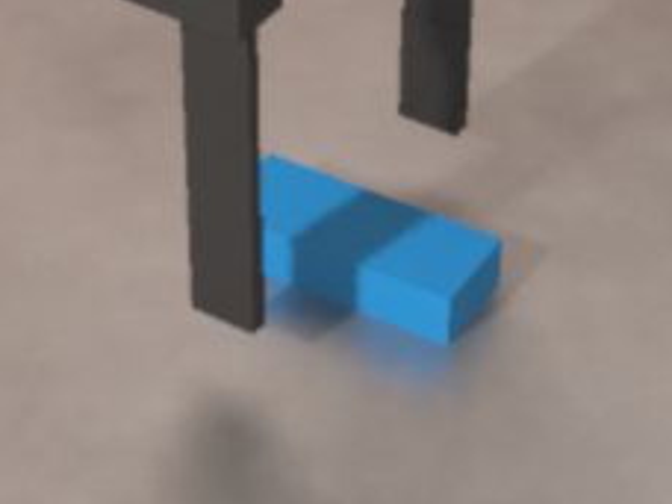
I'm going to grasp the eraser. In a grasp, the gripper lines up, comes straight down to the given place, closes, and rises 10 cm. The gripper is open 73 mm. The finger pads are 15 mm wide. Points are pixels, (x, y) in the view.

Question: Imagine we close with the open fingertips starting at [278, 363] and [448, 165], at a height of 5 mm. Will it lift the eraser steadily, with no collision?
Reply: Yes
